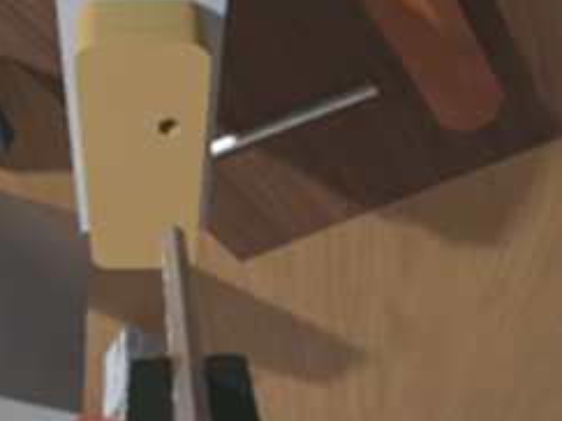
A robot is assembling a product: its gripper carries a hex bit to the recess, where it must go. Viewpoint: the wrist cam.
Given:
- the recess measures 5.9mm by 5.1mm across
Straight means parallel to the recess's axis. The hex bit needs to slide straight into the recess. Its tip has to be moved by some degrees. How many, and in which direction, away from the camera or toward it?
28 degrees, toward the camera.
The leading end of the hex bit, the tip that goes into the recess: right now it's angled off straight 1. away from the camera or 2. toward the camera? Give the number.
1
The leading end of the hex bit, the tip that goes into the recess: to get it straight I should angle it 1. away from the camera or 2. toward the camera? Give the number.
2
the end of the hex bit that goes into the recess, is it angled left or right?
left
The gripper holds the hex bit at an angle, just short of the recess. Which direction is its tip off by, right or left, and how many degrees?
Left, 2 degrees
